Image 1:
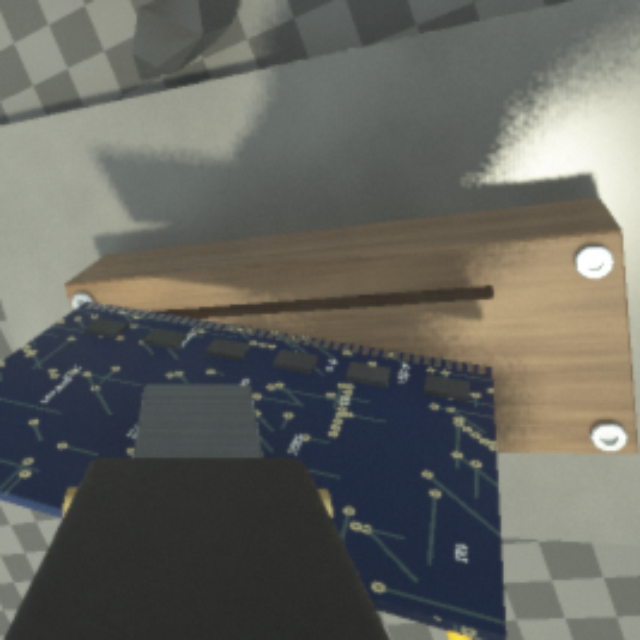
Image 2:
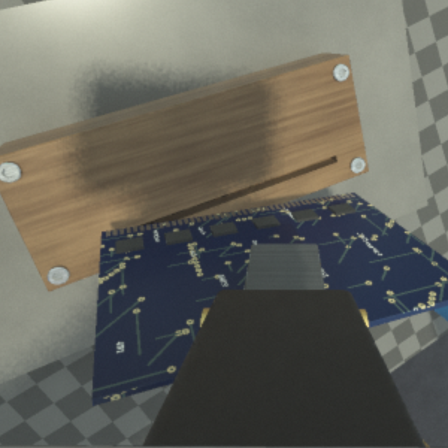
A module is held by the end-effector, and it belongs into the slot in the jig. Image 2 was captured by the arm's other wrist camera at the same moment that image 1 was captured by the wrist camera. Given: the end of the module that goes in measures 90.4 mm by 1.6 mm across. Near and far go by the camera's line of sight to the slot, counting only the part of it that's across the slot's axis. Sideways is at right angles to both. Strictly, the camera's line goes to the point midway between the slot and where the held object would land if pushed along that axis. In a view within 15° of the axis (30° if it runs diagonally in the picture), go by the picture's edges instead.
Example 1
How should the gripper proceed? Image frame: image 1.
Turn the module 13 degrees counterclockwise, as seen from its rear end. Then slide it straight in.

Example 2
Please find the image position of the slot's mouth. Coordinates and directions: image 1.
(284, 307)

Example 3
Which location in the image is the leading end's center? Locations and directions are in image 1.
(268, 333)

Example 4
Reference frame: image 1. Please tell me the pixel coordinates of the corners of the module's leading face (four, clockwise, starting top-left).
(95, 302), (480, 364), (479, 371), (95, 308)

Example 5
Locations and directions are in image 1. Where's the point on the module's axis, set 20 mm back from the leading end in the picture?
(240, 375)

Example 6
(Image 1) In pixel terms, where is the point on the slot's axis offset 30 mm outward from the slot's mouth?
(249, 367)

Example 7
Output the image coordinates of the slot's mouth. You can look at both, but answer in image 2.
(231, 196)

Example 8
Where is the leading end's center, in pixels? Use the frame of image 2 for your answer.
(240, 211)

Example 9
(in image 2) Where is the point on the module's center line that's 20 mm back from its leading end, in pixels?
(258, 238)

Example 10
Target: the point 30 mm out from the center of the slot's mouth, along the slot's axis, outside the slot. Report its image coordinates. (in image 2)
(252, 228)

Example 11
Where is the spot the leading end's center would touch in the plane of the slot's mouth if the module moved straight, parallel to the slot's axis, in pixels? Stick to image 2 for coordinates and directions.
(231, 197)

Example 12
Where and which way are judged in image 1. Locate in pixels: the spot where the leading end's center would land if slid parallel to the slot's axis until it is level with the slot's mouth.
(284, 305)

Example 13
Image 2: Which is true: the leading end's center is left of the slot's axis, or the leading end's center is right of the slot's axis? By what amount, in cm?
right, 0.01 cm
